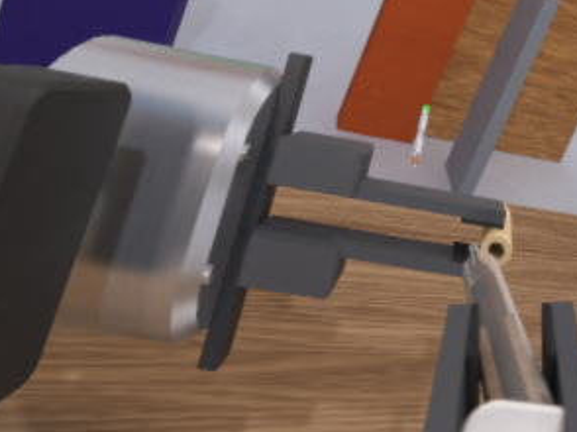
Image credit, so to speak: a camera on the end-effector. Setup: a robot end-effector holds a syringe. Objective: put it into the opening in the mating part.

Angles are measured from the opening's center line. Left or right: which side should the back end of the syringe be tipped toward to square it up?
Left

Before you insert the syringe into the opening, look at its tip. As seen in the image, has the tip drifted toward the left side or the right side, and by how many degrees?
The left side, 8.2 degrees

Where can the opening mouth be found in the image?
(495, 251)

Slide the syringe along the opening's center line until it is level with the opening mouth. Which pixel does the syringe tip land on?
(473, 247)

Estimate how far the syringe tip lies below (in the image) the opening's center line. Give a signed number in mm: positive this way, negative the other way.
-1.2

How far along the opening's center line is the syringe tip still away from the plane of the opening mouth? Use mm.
Unclear when looking along the axis: roughly 0 to 11 mm. A side view would settle it.

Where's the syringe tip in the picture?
(473, 247)

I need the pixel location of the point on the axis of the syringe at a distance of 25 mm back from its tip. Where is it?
(481, 273)

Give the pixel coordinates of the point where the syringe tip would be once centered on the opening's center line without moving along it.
(495, 251)
